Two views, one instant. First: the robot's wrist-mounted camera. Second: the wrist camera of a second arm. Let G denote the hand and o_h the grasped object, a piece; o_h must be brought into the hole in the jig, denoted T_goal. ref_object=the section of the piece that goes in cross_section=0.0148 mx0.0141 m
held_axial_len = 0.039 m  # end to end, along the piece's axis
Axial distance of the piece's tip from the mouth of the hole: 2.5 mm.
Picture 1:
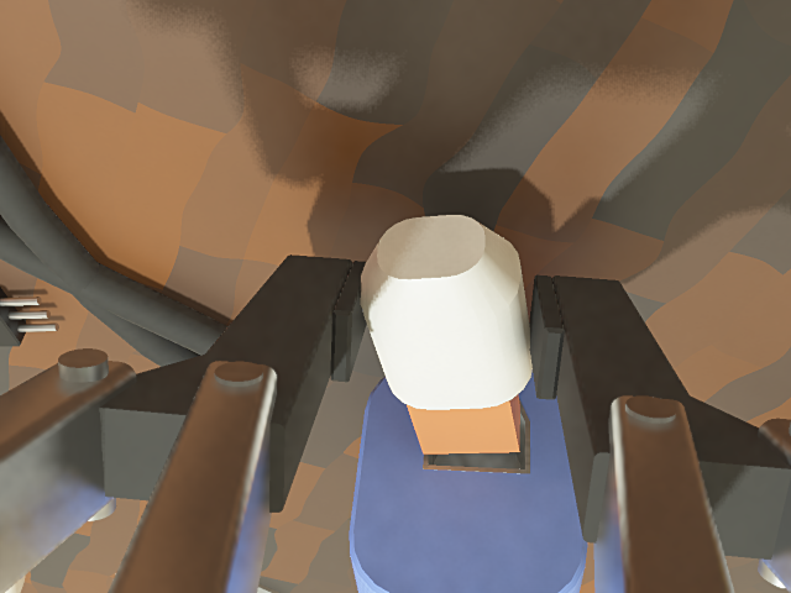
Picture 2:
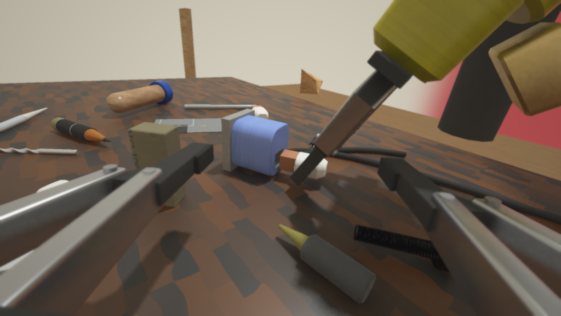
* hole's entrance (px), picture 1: (477, 427)
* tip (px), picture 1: (473, 415)
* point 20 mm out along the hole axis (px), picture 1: (478, 351)
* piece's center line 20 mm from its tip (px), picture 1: (453, 337)
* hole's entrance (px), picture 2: (278, 158)
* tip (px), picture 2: (281, 159)
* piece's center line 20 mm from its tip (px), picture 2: (304, 164)
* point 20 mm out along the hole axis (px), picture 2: (300, 164)
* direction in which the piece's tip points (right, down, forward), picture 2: [-0.95, -0.20, 0.24]
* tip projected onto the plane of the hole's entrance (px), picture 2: (279, 159)
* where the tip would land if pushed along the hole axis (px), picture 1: (473, 424)

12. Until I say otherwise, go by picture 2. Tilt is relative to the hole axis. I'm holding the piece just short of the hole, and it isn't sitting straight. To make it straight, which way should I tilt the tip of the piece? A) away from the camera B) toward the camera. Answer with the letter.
A

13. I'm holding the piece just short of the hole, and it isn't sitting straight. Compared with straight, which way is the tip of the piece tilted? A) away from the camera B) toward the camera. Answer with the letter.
B

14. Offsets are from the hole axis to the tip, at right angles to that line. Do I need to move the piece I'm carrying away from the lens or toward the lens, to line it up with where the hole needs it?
I need to move it toward the lens.

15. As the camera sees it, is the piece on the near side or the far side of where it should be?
the far side

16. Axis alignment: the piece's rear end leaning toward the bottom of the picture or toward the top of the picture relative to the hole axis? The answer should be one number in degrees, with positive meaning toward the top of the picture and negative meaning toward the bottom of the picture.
+4

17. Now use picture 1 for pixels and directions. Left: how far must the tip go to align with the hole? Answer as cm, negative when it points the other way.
-0.1

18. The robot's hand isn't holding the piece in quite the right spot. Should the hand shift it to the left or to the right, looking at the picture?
It should shift it to the right.
